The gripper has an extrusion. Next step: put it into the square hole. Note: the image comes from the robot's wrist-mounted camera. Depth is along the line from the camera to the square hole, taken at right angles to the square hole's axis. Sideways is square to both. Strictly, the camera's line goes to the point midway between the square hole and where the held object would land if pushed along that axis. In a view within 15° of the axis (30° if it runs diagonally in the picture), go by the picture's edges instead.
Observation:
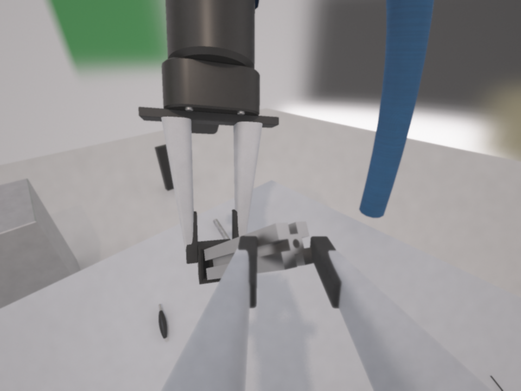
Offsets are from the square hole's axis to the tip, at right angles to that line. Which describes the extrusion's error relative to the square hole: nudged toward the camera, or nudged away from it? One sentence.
It's nudged toward the camera.
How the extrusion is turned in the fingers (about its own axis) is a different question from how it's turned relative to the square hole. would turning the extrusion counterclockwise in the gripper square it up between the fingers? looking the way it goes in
no
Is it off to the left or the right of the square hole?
right
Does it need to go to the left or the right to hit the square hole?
left
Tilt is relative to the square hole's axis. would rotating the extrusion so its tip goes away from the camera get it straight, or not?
no
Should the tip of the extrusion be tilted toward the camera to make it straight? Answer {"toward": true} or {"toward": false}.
{"toward": true}
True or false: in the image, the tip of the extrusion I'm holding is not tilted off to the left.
False
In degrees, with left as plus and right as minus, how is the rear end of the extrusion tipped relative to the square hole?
-26°
